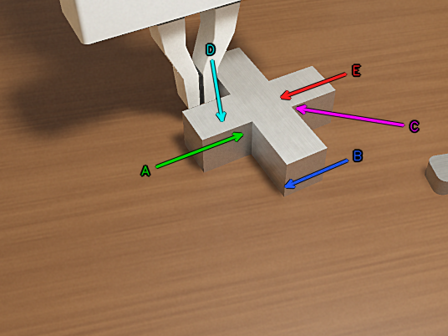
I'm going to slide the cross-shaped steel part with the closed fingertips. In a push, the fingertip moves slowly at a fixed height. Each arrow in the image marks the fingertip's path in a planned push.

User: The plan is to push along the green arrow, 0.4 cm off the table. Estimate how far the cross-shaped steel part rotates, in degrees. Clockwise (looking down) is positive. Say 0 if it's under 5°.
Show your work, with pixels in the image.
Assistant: The push goes from [156, 166] to [241, 134].
In the image, it goes mostly right.
The center of mass is at [260, 117]. Projected to the push's height, it's at [259, 128].
The push's line passes through the center of mass.
Pushing right, through the center of mass, slides it with almost no turn.
Answer: 0
